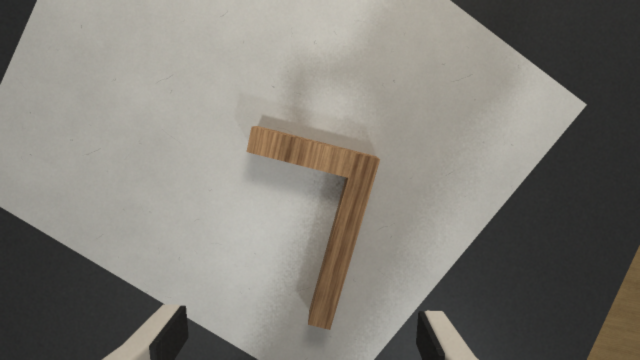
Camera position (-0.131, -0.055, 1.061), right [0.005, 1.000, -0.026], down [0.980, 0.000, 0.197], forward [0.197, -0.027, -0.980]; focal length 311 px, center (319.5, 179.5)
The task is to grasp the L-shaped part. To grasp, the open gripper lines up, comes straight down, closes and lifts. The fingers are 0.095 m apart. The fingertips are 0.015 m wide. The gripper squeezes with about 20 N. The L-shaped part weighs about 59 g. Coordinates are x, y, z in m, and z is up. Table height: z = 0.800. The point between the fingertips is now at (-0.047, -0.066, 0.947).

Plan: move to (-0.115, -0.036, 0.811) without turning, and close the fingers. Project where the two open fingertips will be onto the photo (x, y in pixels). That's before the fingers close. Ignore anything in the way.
(292, 136) and (411, 138)

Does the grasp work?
No.

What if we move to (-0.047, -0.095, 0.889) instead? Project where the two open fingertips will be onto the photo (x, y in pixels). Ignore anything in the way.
(182, 259) and (340, 262)

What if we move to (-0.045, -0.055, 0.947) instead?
(214, 327) and (443, 333)
